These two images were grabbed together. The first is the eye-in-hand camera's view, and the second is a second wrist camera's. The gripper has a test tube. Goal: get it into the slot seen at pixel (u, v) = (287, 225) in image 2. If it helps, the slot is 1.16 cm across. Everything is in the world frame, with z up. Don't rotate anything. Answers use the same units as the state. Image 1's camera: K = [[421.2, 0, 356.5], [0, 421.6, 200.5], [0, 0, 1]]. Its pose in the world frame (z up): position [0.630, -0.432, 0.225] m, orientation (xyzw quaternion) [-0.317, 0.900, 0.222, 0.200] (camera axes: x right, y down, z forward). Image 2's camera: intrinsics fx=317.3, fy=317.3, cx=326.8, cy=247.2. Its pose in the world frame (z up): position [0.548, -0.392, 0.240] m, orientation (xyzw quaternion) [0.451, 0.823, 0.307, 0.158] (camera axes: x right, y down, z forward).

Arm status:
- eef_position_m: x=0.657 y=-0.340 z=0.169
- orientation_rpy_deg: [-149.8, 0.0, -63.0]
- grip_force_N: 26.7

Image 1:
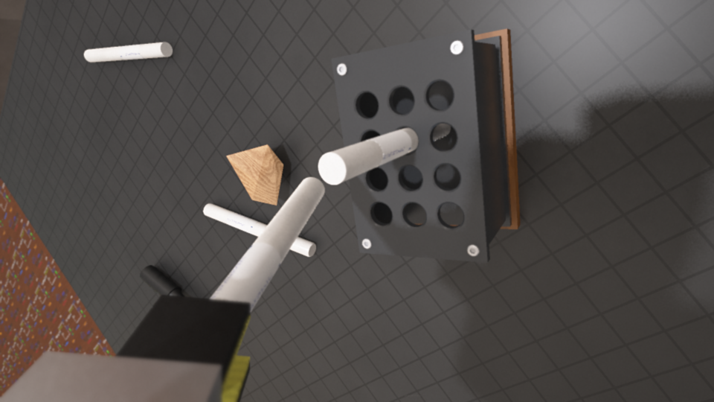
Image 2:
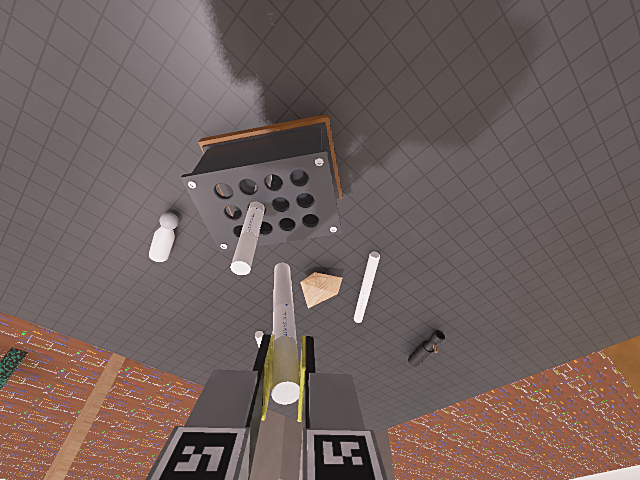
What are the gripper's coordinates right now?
x=0.657 y=-0.340 z=0.169

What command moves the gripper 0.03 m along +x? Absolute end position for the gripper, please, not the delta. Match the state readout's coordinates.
x=0.687 y=-0.340 z=0.169

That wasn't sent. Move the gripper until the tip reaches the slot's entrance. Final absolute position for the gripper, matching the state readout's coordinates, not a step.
x=0.645 y=-0.345 z=0.138
